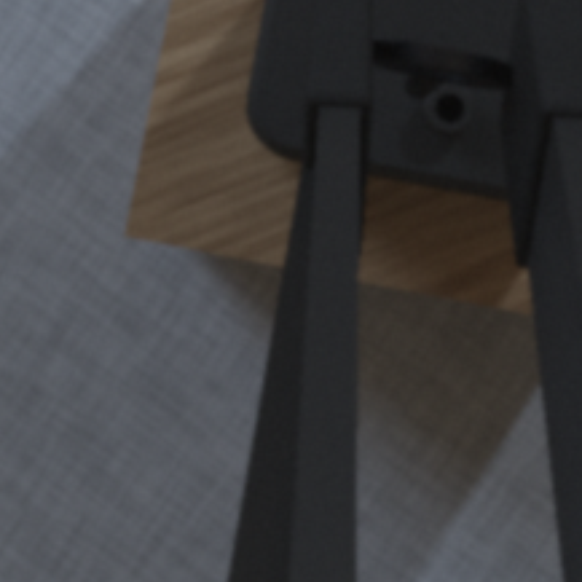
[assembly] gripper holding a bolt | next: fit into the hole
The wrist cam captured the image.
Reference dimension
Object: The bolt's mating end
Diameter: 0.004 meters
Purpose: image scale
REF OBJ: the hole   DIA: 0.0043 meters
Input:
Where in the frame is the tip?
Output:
(418, 86)
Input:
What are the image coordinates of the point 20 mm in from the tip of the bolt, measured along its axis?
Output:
(430, 74)
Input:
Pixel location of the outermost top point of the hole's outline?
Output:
(449, 93)
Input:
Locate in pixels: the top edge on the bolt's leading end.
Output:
(418, 72)
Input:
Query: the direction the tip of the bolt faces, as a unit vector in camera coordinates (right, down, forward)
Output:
[0.03, 0.12, 0.99]
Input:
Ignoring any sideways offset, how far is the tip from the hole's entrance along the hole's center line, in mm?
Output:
Can't tell exactly from nearly end-on: probably 0 to 16 mm. A side view would settle it.
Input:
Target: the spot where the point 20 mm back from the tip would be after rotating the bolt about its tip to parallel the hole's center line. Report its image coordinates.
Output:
(430, 74)
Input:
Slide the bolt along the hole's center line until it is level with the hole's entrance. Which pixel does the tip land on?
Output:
(414, 89)
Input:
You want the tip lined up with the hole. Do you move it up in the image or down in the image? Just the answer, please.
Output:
Down
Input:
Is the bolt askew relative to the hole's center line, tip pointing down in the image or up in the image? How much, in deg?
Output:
0.0 deg
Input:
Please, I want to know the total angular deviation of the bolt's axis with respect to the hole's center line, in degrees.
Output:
0.0
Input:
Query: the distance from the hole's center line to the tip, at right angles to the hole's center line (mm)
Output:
5.7
